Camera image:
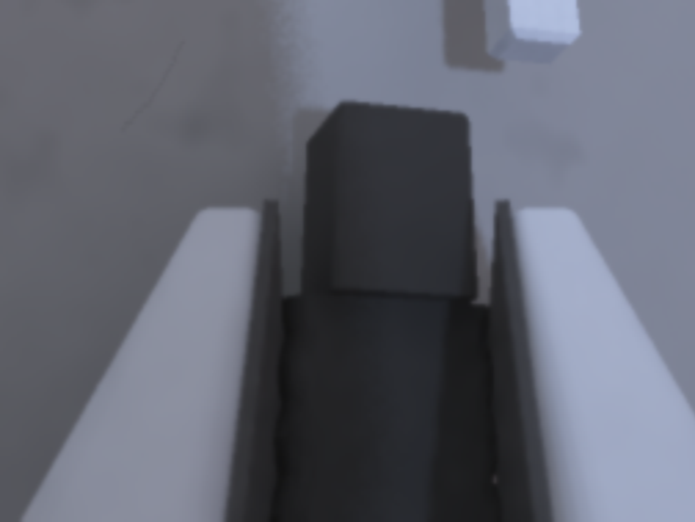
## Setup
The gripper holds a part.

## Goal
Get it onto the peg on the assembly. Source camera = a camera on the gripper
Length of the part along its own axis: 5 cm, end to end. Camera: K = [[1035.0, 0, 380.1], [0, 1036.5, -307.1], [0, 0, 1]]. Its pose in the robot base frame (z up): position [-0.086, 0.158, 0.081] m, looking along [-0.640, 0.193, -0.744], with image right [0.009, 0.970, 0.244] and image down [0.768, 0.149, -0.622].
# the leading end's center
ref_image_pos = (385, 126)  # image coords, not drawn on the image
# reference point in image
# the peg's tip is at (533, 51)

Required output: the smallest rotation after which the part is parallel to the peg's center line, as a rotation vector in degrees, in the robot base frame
[0, 0, 0]
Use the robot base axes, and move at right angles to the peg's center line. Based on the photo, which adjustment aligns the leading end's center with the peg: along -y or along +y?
+y
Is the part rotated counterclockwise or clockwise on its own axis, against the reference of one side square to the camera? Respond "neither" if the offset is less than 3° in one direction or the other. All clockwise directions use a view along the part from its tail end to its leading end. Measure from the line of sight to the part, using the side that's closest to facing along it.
clockwise
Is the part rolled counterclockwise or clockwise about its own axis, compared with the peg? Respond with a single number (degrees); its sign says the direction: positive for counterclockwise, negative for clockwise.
-3
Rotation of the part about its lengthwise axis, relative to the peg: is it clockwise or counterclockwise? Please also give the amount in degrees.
3° clockwise
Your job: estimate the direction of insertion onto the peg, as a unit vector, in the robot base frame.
[-1.00, 0.01, 0.00]
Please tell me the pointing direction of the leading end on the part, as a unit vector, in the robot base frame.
[-1.00, 0.01, 0.00]
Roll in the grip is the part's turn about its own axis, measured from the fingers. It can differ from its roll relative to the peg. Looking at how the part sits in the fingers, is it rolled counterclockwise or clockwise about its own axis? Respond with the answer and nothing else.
clockwise
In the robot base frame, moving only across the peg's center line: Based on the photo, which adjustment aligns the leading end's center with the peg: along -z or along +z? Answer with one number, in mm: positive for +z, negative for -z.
3.5
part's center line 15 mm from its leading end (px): (386, 385)
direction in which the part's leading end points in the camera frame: [0.00, -0.77, 0.64]
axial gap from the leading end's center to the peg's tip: 4.9 mm
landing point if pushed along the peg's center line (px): (385, 56)
